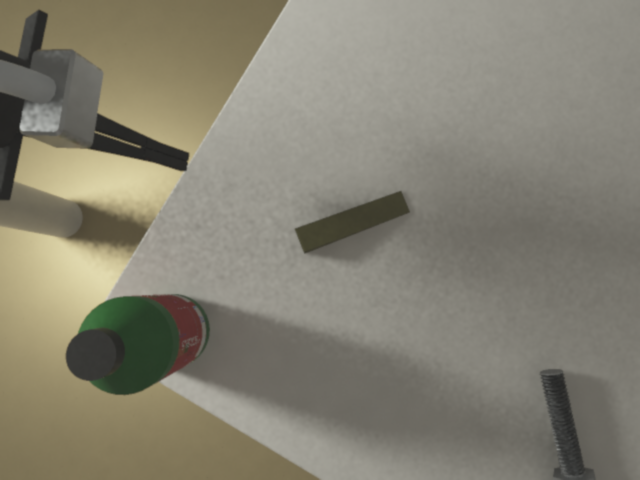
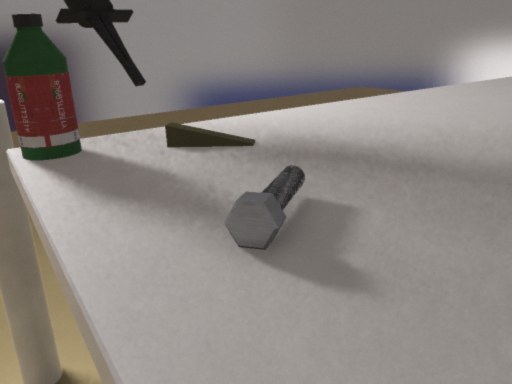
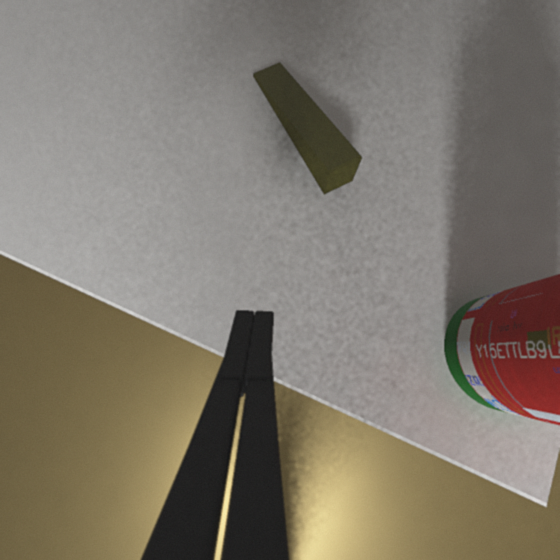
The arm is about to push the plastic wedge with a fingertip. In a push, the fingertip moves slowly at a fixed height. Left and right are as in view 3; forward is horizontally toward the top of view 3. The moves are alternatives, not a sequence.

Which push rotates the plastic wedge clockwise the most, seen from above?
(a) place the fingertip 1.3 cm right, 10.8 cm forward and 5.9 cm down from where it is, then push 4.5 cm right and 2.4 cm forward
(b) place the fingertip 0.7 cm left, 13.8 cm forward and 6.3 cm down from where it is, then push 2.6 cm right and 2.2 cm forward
(b)
